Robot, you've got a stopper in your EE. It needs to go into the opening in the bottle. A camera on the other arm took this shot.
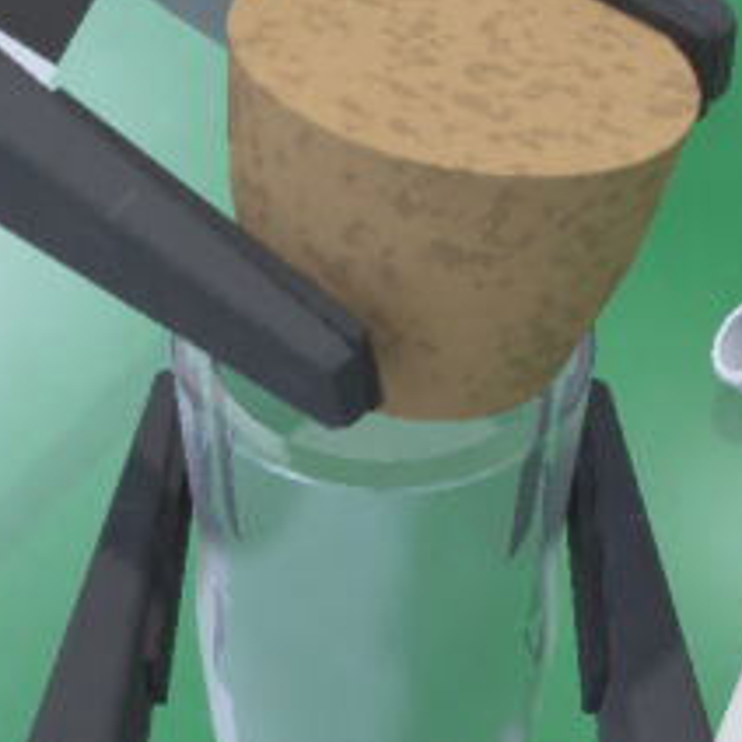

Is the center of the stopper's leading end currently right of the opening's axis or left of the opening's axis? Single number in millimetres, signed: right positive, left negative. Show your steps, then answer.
Leading end at (412, 314), opening at (384, 320)
Gap along the axis ≈ 10.8 mm
Pushed straight in, it lands at (409, 398)
Its miss has a component of 27.6 px right
Scale that way ≈ 10.89 px/mm
Offset = 27.6 / 10.89 = 2.5 mm
So: 2.5
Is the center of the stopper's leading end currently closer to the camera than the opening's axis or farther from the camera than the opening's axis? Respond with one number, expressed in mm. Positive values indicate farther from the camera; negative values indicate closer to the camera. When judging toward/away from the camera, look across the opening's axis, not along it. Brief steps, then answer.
Leading end at (412, 314), opening at (384, 320)
Gap along the axis ≈ 10.8 mm
Pushed straight in, it lands at (409, 398)
Its miss has a component of 76.6 px closer to the camera
Scale that way ≈ 8.07 px/mm
Offset = 76.6 / 8.07 = 9.5 mm
So: -9.5
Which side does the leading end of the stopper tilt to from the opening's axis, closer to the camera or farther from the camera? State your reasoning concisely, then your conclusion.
If it were straight, the stopper would be seen about 44° from end-on
It's seen about 53° from end-on
Its rear end leans 53 - 44 = 9° farther from the camera, so its leading end points closer to the camera
So: closer
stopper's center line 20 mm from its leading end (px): (454, 104)
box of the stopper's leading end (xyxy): [254, 223, 568, 422]
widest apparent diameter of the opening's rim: 356 px
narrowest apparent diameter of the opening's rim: 257 px
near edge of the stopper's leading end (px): (414, 420)
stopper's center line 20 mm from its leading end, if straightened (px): (421, 124)
